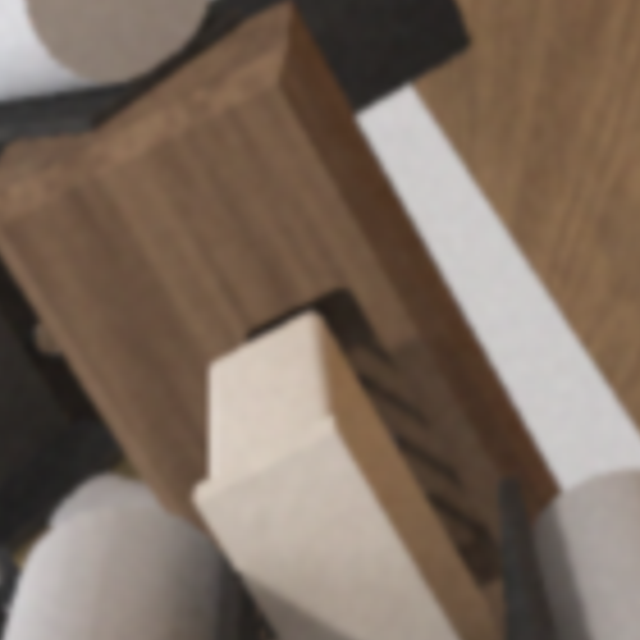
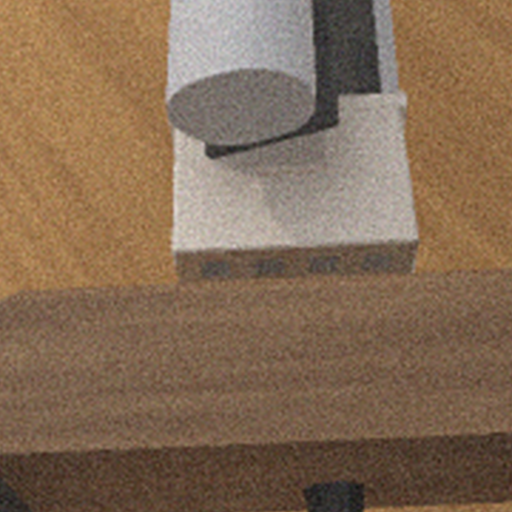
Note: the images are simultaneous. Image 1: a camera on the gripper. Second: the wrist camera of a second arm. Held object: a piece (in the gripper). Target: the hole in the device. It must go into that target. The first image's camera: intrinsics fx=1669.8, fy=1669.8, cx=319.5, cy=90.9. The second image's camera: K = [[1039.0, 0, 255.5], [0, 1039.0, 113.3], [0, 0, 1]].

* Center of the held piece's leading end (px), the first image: (353, 491)
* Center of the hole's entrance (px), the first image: (379, 457)
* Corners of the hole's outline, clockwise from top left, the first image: (239, 335), (346, 282), (513, 573), (410, 621)
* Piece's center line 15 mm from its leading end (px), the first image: (373, 609)
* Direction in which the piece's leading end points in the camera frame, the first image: [-0.06, -0.25, 0.97]
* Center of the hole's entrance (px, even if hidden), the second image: (323, 336)
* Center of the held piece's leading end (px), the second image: (296, 265)
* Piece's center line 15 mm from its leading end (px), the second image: (289, 155)
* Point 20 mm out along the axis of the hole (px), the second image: (312, 176)
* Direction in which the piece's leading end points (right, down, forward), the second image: [0.03, 0.79, -0.61]
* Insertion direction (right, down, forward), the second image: [0.03, 0.83, -0.55]
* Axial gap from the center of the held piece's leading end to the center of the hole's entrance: 8.0 mm
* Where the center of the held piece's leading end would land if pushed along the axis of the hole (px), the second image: (299, 333)
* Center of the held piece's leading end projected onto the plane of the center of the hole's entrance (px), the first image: (350, 436)
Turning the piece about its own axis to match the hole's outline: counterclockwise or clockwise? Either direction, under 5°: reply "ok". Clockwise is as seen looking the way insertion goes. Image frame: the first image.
ok
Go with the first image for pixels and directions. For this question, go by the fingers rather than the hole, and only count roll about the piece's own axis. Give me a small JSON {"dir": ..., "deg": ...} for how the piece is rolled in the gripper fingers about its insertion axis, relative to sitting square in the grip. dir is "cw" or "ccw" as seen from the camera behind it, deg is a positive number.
{"dir": "ccw", "deg": 24}
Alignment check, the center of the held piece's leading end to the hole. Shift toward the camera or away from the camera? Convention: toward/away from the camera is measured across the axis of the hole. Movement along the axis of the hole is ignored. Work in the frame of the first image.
Away
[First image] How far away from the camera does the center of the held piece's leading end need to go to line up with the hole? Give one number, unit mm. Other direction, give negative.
1.8
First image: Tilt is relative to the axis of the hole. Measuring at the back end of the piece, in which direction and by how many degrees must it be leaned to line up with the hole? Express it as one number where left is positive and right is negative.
+4°
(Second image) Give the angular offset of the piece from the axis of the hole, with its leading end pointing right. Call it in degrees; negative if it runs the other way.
0
